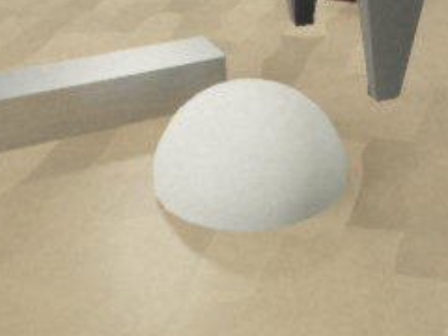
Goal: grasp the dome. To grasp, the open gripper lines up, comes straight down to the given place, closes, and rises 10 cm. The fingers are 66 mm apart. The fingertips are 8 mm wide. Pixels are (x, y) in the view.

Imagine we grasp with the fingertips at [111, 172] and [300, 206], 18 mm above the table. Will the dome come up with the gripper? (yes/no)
no
